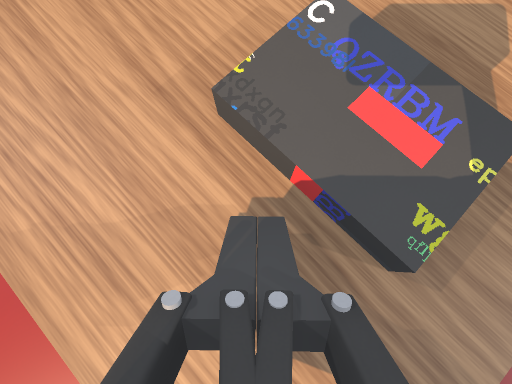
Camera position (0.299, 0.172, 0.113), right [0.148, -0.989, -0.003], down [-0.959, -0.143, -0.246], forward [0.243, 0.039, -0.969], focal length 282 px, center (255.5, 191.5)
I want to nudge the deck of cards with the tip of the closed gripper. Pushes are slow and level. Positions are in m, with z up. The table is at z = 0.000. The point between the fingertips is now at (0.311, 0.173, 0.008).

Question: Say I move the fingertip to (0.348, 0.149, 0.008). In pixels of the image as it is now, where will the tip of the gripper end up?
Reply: (330, 146)

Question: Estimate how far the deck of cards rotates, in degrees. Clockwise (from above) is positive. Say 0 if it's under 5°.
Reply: 0

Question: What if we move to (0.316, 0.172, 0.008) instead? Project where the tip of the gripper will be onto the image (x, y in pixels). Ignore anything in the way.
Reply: (263, 215)

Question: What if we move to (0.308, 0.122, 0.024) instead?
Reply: (421, 257)
